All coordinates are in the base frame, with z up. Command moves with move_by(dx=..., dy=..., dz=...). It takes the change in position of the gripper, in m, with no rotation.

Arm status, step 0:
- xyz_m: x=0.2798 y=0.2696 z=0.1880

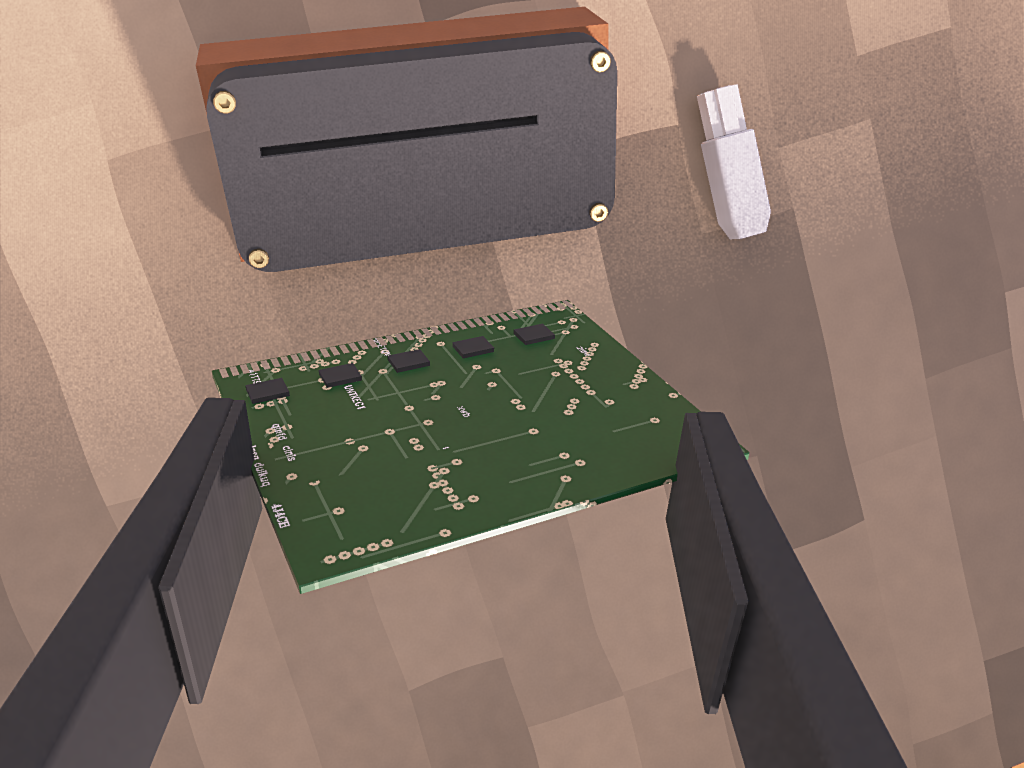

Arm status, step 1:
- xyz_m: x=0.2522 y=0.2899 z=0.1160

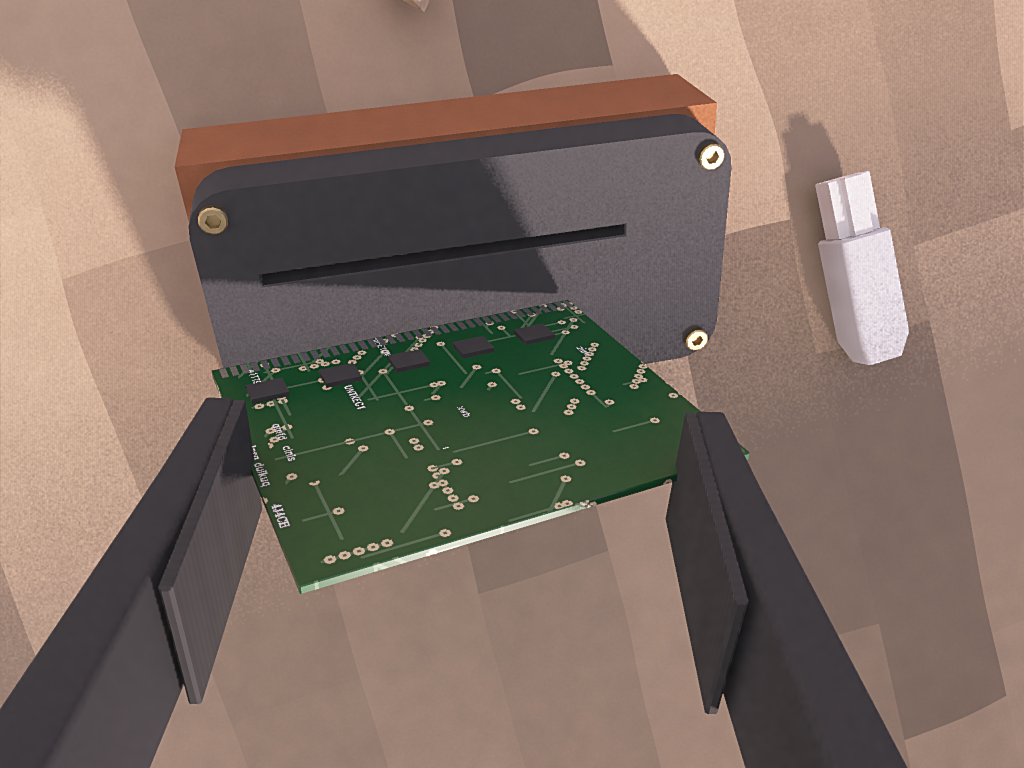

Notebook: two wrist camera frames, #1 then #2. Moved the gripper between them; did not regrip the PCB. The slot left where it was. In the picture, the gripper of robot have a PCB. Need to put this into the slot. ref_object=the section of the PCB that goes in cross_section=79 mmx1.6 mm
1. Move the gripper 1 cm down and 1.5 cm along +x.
move_by(dx=0.0150, dy=0.0000, dz=-0.0100)
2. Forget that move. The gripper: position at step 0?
x=0.2798 y=0.2696 z=0.1880
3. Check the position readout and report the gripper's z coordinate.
0.1160 m
